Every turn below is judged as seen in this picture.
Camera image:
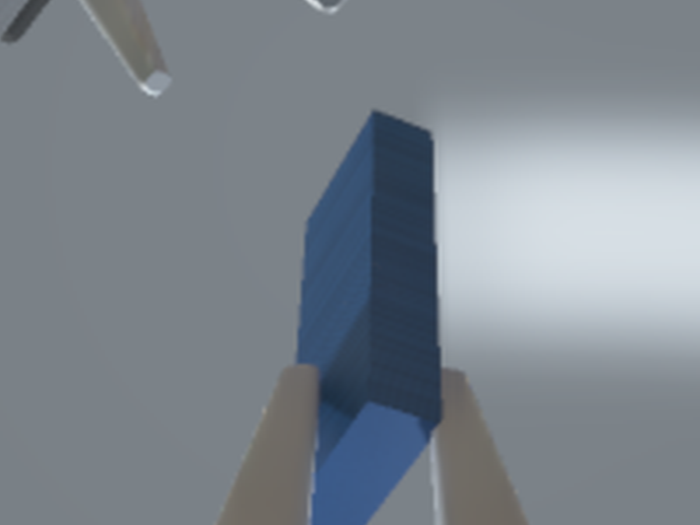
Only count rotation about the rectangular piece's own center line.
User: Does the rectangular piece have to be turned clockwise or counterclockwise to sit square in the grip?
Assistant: Counterclockwise
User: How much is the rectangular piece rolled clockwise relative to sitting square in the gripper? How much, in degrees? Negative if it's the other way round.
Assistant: +24
